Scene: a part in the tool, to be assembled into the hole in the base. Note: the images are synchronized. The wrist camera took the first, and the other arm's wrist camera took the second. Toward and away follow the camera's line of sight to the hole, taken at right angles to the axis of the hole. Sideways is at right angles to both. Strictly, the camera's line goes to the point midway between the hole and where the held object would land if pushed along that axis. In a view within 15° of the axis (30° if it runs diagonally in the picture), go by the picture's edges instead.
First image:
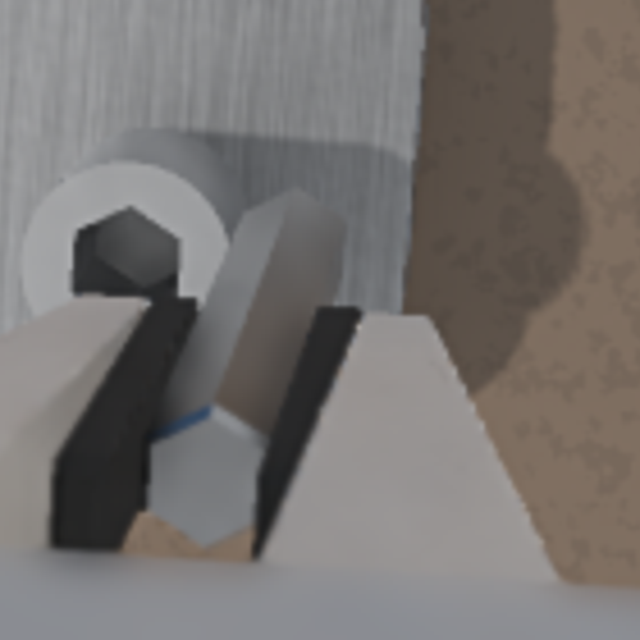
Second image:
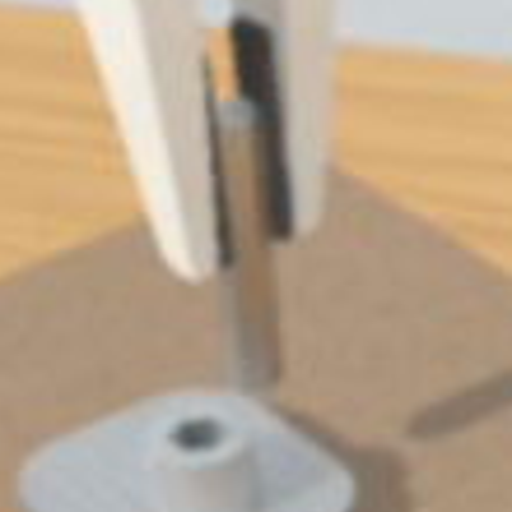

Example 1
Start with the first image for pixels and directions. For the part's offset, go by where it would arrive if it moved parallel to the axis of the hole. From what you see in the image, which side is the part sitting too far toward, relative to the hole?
The right

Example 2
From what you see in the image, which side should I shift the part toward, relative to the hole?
The left

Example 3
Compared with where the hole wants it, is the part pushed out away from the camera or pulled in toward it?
Pulled in

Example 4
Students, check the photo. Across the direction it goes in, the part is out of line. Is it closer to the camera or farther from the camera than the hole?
Closer

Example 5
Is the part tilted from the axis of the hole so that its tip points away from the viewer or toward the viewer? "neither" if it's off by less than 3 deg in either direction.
neither
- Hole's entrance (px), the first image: x=126, y=266
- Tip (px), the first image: x=293, y=242
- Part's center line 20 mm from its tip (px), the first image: x=242, y=384
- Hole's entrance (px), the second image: x=198, y=434
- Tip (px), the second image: x=255, y=381
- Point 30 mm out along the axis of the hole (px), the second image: x=164, y=161
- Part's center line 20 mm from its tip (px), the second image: x=239, y=205
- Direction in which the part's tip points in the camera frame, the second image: [0.05, 0.79, 0.61]
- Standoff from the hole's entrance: 1.4 mm
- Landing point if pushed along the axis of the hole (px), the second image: x=256, y=392
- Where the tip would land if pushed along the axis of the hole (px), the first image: x=296, y=235
